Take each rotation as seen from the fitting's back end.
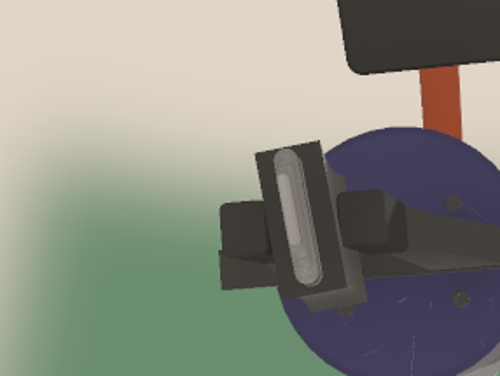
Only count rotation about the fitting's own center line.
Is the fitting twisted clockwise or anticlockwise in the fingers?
Clockwise
